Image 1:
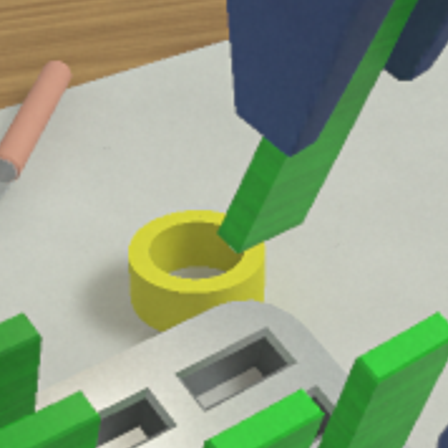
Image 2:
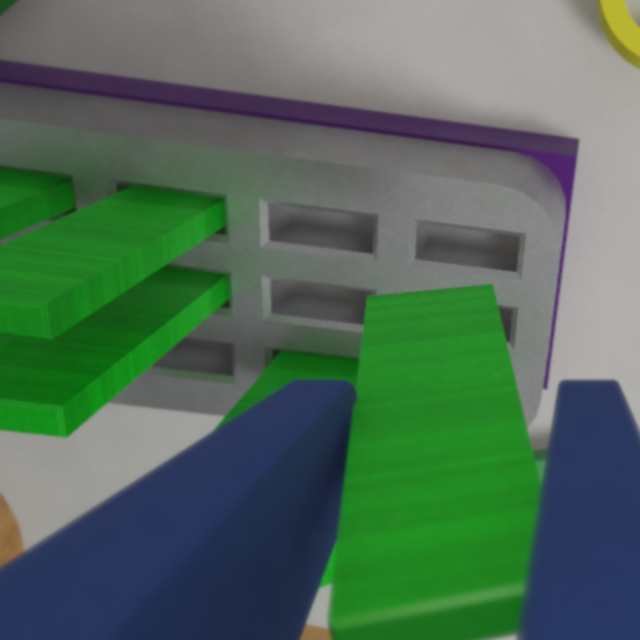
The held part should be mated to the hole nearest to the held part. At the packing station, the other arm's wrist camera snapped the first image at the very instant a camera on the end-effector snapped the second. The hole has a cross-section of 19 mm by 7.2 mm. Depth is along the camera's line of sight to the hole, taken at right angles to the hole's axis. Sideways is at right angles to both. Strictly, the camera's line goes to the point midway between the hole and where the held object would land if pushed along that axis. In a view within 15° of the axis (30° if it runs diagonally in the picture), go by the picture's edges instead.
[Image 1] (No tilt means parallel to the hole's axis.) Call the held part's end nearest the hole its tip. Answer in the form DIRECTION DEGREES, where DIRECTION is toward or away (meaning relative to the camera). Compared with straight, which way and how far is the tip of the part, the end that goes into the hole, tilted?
toward 10
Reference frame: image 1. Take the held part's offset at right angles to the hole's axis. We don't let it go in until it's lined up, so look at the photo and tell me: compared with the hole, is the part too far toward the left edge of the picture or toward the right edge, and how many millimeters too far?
Toward the left edge, 2.8 mm
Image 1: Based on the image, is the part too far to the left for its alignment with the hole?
Yes
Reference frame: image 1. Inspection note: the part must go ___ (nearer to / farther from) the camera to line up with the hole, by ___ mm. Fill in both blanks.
Nearer to, 3.3 mm
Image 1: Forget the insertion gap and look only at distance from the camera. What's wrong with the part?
Too far from the camera.
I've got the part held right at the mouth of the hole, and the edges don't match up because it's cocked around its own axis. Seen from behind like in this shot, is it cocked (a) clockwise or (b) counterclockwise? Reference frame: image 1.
b
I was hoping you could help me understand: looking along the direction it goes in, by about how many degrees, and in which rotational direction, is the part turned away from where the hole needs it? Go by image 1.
8° counterclockwise
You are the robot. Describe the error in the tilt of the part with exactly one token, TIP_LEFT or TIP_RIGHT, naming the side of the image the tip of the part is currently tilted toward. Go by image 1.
TIP_LEFT
